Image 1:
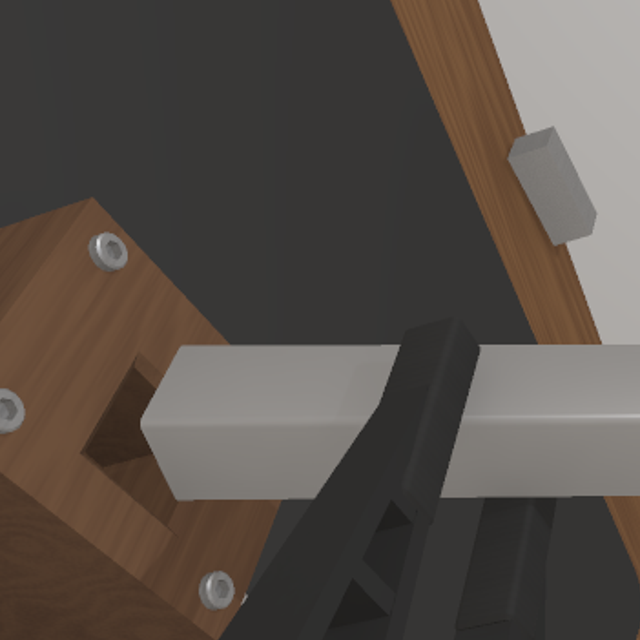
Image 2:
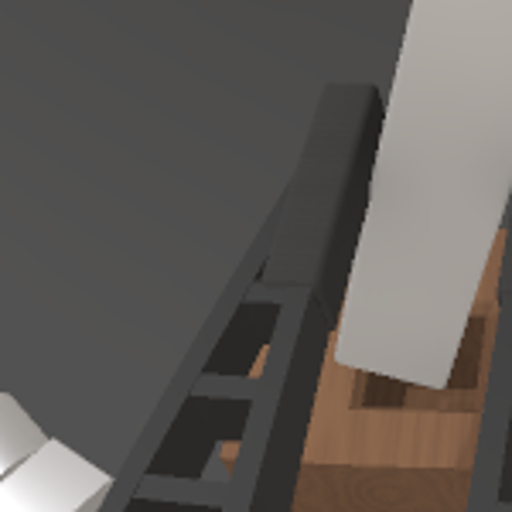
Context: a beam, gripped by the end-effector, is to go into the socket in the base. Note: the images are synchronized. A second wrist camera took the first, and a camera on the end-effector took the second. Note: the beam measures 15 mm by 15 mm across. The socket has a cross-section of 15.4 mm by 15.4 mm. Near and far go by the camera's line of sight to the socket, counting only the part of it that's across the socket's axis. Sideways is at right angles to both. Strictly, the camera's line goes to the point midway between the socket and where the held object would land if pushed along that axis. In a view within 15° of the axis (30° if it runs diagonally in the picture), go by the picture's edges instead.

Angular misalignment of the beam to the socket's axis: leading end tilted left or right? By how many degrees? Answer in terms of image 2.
Left, 19°
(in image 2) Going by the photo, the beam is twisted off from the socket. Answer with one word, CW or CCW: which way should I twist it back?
CCW
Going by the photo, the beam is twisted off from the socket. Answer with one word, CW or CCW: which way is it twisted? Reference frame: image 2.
CW
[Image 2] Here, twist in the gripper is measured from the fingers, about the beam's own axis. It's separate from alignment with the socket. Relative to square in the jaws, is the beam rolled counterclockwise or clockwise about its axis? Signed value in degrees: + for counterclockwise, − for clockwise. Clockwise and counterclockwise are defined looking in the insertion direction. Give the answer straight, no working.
0
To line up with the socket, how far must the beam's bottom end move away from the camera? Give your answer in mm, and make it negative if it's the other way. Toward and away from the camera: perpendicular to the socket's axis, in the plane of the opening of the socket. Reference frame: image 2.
-1
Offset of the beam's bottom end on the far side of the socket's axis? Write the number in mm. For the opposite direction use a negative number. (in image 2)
1
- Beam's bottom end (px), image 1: (180,422)
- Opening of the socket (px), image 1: (158,444)
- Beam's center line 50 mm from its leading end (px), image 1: (562,420)
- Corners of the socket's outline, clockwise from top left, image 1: (141,364), (216,437), (175,523), (92,452)
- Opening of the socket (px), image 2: (422,355)
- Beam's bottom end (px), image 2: (399,330)
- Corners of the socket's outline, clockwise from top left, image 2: (377,308), (484,310), (472,404), (359,401)
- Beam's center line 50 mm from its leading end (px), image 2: (473,62)
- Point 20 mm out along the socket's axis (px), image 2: (391,262)
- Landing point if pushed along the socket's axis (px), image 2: (407,353)
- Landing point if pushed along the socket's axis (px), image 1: (148,431)
